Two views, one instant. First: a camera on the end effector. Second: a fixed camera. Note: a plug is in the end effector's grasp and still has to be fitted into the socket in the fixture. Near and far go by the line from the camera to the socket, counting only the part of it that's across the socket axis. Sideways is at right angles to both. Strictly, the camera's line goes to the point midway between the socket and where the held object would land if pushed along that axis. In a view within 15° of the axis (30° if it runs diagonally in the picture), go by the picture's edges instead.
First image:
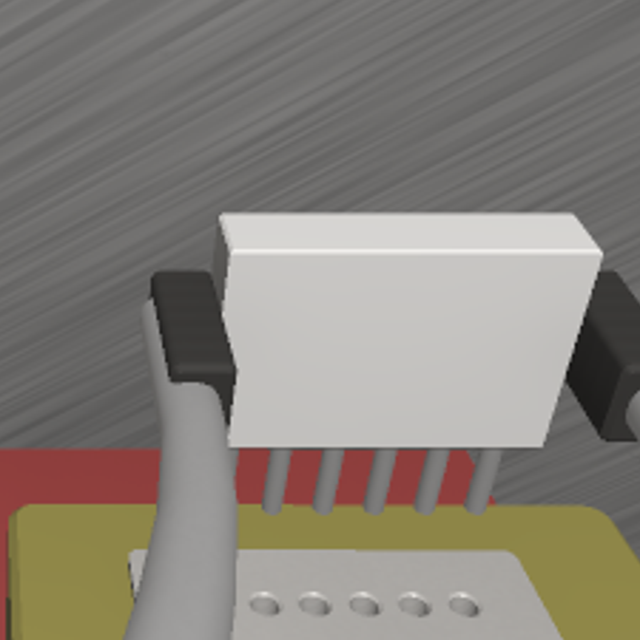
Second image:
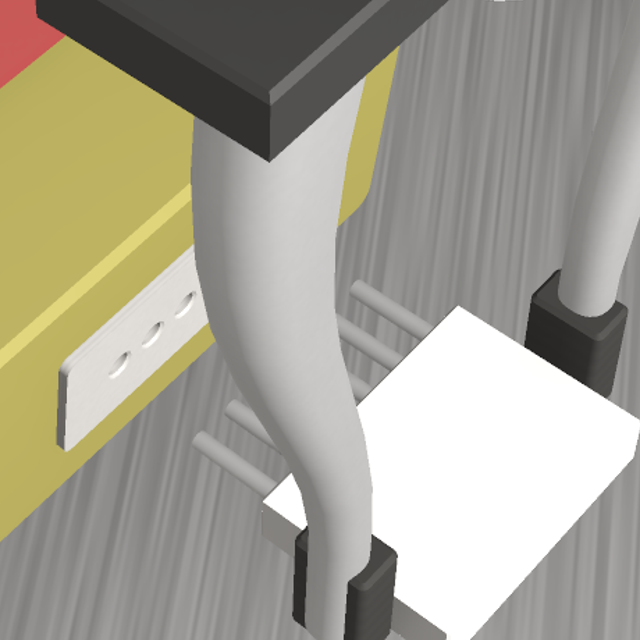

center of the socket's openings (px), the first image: (339, 603)
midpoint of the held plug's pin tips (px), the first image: (347, 507)
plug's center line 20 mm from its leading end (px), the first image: (381, 350)
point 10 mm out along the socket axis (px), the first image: (353, 527)
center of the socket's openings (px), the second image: (201, 290)
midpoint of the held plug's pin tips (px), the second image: (278, 361)
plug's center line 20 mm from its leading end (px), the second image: (435, 467)
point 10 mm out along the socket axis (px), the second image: (275, 346)
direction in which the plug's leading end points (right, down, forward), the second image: [-0.73, -0.48, 0.49]
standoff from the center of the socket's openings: 10.6 mm
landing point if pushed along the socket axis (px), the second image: (200, 302)
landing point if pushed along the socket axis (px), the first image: (333, 588)
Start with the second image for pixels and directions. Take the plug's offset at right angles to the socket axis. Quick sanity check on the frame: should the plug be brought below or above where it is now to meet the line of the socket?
Above
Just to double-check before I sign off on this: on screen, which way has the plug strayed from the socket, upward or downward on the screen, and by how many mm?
Downward, 1.0 mm
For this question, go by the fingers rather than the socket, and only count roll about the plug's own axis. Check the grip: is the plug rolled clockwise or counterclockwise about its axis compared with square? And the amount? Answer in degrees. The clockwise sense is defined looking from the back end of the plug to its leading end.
0°
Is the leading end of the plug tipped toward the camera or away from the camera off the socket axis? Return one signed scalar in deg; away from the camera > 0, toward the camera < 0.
5
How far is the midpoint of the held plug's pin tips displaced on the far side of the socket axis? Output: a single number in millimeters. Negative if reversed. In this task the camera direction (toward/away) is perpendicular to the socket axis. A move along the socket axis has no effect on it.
2.0
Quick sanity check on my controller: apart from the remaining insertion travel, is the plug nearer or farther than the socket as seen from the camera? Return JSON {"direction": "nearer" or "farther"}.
{"direction": "farther"}
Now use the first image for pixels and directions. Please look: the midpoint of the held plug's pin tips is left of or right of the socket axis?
left
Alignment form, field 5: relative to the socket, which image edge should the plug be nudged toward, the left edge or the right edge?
Right edge
